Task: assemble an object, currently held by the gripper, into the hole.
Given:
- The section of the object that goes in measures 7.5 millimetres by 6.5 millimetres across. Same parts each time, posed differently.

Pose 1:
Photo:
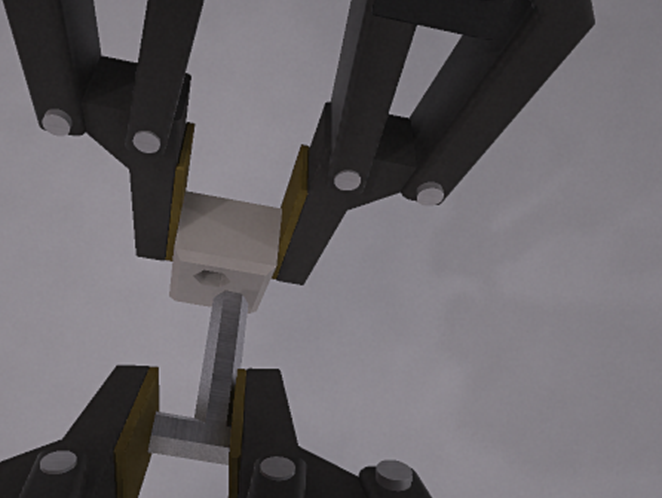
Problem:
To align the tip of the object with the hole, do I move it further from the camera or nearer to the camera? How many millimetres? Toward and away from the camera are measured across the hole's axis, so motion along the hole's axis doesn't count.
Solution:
0.1 mm nearer
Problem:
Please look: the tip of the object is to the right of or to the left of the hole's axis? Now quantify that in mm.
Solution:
4.7 mm right
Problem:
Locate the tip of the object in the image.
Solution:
(231, 299)
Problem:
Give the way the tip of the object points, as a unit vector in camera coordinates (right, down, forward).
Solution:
[0.09, -0.78, 0.62]

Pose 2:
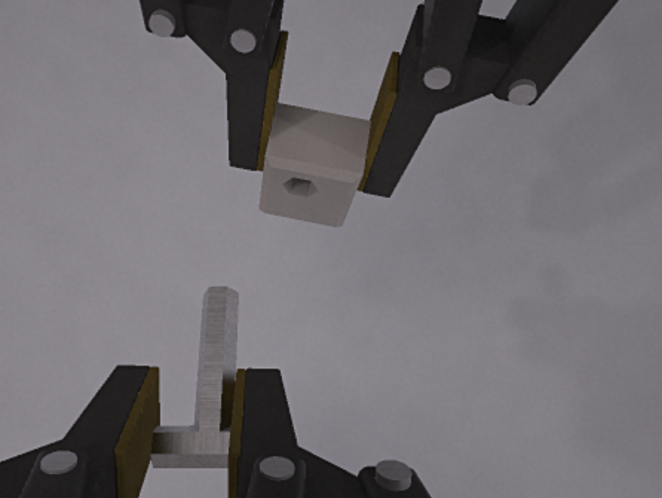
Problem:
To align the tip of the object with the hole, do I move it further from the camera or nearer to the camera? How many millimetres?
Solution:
1.1 mm nearer
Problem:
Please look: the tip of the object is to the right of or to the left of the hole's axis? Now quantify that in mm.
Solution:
11.8 mm left
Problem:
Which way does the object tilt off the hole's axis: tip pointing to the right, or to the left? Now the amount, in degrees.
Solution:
10° left
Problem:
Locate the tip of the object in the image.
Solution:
(221, 292)
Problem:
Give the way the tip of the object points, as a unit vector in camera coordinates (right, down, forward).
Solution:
[0.03, -0.88, 0.48]
